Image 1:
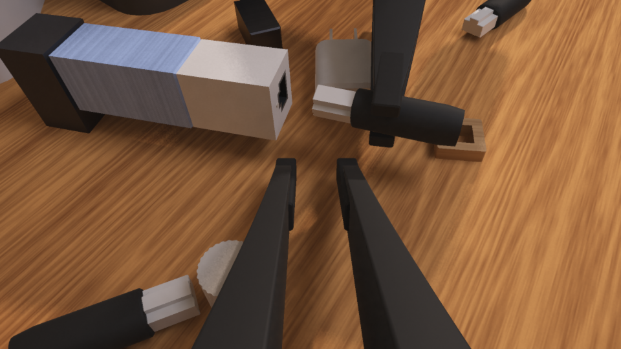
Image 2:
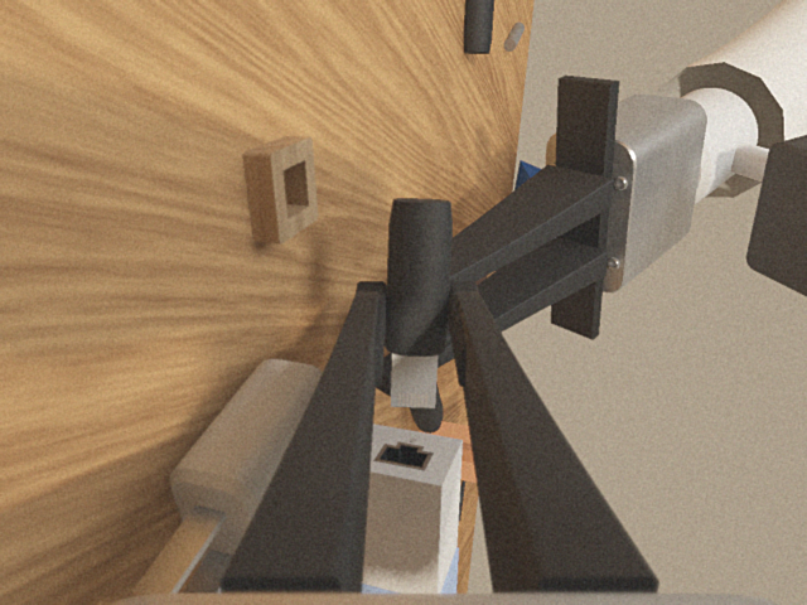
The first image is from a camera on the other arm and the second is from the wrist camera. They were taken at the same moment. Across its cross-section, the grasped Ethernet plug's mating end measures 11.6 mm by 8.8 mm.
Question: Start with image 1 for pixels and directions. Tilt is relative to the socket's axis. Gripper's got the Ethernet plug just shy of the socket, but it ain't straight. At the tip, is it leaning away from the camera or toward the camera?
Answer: Away
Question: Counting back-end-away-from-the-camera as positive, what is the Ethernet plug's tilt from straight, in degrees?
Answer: -3 degrees
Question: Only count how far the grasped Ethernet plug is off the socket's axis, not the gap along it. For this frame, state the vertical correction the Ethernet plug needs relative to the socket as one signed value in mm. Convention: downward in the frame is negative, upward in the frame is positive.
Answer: +2 mm
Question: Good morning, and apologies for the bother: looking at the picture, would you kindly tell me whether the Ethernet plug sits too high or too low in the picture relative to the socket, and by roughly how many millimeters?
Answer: Too low, by 2 mm
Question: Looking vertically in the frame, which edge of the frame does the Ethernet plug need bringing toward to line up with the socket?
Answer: The top edge
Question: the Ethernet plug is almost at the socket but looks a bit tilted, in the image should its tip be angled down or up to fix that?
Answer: its tip should be angled down.
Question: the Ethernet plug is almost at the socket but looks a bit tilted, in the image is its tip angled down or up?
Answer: its tip is angled up.
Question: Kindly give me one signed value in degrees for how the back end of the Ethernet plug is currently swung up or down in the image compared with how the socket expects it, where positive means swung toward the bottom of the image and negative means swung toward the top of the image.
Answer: +3°
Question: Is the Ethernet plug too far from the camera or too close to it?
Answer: Too close to the camera, by 3 mm.
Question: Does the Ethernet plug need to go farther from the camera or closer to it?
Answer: Farther from the camera, by 3 mm.
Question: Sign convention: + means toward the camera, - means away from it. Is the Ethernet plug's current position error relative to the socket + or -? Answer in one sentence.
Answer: The error is +.
